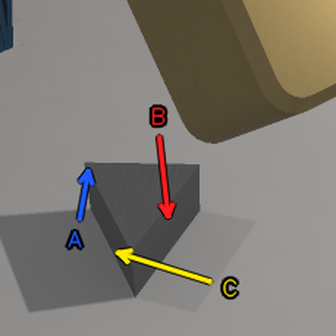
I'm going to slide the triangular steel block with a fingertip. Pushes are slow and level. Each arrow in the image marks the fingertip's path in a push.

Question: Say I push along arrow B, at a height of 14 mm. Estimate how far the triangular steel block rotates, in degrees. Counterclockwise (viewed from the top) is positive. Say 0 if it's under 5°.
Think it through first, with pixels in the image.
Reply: The push goes from (159, 136) to (168, 216).
In the image, it goes mostly down.
The center of mass is at (140, 214). Projected to the push's height, it's at (139, 210).
The push's line passes right of the center of mass.
Pushing down, right of the center of mass, turns it clockwise.
Answer: -41
